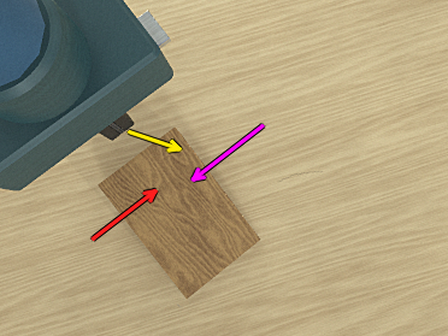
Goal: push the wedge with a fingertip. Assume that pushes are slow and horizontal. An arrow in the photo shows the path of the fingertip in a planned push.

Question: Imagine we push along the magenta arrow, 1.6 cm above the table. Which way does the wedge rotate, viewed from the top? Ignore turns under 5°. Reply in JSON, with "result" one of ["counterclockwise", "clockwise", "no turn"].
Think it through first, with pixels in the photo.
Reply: The push goes from (262, 125) to (193, 179).
In the photo, it goes mostly left.
The center of mass is at (171, 198).
The push's line passes through the center of mass.
Pushing left, through the center of mass, slides it with almost no turn.
Answer: {"result": "no turn"}
